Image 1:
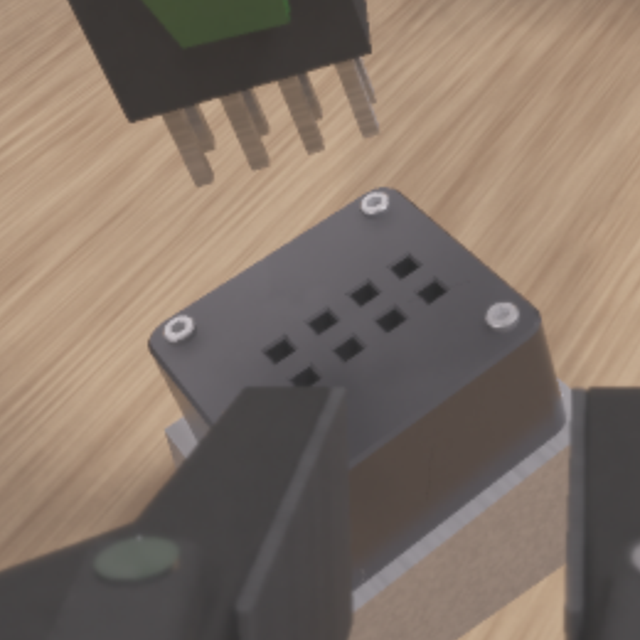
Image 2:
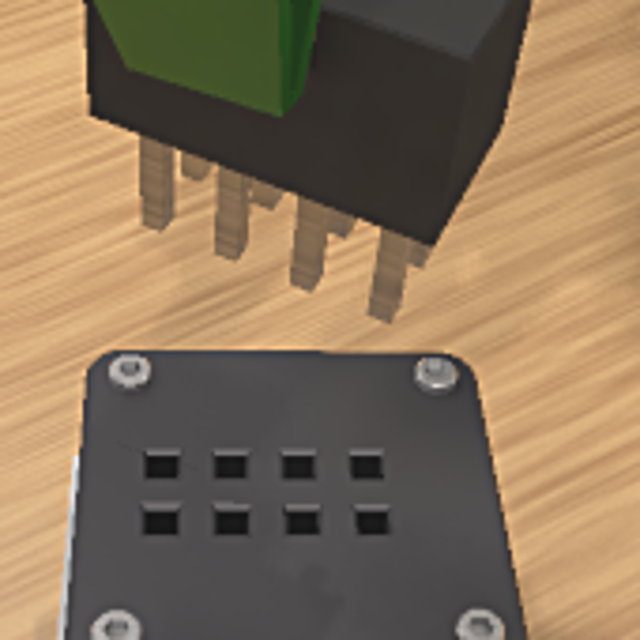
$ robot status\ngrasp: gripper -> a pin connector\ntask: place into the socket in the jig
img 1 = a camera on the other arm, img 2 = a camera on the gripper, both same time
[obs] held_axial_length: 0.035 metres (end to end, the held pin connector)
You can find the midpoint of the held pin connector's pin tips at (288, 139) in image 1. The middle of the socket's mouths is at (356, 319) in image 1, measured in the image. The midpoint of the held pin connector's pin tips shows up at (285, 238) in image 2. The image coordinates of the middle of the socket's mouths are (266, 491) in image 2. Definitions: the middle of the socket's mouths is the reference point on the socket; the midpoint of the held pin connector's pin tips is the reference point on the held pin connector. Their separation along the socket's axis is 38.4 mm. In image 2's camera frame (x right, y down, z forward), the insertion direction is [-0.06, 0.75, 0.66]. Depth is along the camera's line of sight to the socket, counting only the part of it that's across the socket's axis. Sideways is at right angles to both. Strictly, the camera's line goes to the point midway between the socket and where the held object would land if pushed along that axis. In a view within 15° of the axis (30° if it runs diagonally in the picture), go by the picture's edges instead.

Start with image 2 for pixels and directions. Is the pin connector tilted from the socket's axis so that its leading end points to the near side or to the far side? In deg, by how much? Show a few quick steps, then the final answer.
If it were straight, the pin connector would be seen about 49° from end-on
It's seen about 44° from end-on
Its back end leans 49 - 44 = 5° to the near side, so its leading end points to the far side
Final answer: Far side, 5 degrees
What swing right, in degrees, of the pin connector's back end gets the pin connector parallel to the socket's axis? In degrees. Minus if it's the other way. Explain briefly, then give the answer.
Leading end at (285, 238)
10 mm back along its center line: (293, 163)
If it were straight, that would be at (292, 157)
The difference has a component of 1.6 px right
At about 10.85 px/mm, that's 1.6 / 10.85 = 0.1 mm
Its back end leans asin(0.1 / 10) = 1° that way, so its leading end points left
Final answer: -1
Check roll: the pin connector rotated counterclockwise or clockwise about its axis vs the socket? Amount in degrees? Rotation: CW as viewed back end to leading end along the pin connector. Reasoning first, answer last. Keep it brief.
Across its leading end, its midline runs from (166, 191) to (411, 288)
Matched to the socket, that would run from (149, 236) to (420, 241)
So it's rolled about 28° clockwise
Final answer: Clockwise, 28 degrees
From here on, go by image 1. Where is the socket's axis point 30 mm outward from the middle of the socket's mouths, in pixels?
(303, 182)
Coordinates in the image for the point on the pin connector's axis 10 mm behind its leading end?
(264, 83)
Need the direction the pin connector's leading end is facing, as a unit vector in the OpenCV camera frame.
[0.21, 0.80, 0.56]
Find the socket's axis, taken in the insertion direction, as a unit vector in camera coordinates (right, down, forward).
[0.15, 0.77, 0.62]
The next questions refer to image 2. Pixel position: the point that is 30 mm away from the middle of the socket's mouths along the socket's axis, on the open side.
(281, 302)
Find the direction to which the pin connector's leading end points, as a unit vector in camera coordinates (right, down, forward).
[-0.07, 0.69, 0.72]
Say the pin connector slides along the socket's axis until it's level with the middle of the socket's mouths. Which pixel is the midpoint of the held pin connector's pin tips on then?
(266, 490)
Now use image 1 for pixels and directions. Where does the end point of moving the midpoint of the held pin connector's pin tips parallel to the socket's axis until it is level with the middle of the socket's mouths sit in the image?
(356, 319)
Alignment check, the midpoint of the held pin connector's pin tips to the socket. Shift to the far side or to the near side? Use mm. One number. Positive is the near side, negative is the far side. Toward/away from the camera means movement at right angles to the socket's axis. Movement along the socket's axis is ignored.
0.0
